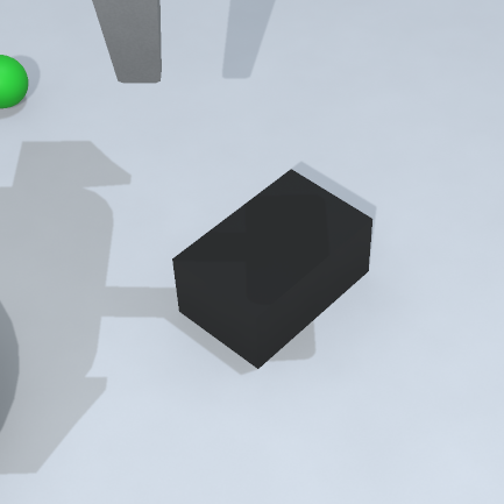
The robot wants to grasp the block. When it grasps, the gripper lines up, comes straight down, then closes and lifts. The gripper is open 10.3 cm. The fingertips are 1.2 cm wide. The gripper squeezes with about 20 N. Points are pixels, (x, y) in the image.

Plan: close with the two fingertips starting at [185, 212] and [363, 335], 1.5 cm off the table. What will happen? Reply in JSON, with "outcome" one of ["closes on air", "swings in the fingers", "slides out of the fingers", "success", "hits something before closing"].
{"outcome": "success"}
